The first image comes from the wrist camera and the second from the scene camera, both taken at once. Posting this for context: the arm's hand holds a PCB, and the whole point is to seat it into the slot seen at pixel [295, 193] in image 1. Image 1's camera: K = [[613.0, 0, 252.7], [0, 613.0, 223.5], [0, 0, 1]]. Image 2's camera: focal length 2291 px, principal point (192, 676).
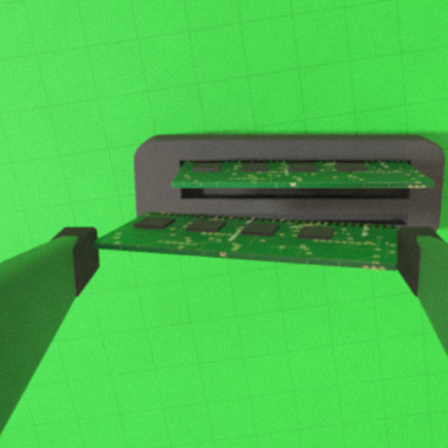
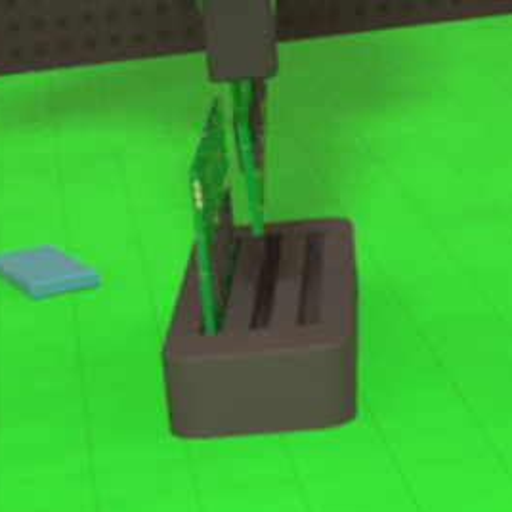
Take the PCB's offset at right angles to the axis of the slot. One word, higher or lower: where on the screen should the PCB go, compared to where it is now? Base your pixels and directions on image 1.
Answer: higher
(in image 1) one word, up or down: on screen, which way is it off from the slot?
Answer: down
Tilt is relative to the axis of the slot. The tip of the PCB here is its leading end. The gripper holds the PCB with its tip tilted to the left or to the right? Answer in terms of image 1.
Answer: The tip is tilted to the right.
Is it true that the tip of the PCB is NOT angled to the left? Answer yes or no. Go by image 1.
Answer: yes
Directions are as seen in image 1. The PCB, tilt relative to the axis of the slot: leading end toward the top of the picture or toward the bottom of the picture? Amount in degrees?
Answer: 2 degrees down
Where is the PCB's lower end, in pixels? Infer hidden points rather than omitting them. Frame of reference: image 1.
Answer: (267, 221)
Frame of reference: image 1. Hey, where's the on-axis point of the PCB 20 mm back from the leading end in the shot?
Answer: (249, 239)
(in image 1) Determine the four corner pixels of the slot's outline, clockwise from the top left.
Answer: (181, 187), (409, 187), (409, 198), (181, 198)
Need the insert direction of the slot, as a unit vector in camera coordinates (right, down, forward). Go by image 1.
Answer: [0.00, -0.27, 0.96]
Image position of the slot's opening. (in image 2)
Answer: (266, 277)
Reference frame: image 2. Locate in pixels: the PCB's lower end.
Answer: (261, 148)
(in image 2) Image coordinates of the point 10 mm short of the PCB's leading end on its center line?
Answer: (254, 96)
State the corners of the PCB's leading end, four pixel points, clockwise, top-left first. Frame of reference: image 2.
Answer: (260, 74), (268, 73), (262, 232), (253, 233)
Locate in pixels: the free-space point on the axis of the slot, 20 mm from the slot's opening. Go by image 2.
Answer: (256, 171)
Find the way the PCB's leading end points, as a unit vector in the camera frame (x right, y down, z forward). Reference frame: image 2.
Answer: [0.15, 0.79, 0.60]
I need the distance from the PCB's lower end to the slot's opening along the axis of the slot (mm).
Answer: 26
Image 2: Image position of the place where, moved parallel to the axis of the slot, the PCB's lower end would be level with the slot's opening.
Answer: (274, 289)
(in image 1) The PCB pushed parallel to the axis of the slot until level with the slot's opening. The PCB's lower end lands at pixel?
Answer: (265, 199)
